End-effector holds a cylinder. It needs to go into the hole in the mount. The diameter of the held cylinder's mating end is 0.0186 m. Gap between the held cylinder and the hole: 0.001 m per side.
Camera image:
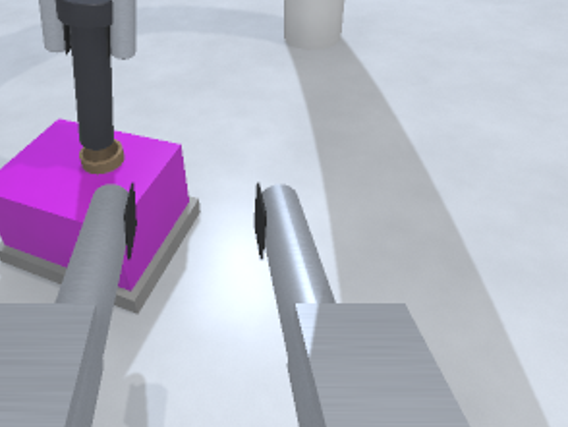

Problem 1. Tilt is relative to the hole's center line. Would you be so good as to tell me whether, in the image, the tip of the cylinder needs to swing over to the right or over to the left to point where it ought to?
It needs to swing 9° over to the right.
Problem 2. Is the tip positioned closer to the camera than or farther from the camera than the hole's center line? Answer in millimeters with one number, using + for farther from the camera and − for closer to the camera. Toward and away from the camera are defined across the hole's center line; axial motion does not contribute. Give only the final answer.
-2.0
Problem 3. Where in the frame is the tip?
[96, 142]
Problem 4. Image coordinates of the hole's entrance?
[100, 150]
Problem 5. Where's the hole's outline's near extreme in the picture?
[103, 160]
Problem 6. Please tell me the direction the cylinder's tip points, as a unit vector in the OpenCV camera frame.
[-0.08, 0.80, 0.59]
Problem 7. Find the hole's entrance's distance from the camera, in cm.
26.9 cm
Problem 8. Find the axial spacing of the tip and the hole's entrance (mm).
7.4 mm
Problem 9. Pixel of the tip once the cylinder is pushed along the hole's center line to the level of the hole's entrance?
[99, 152]
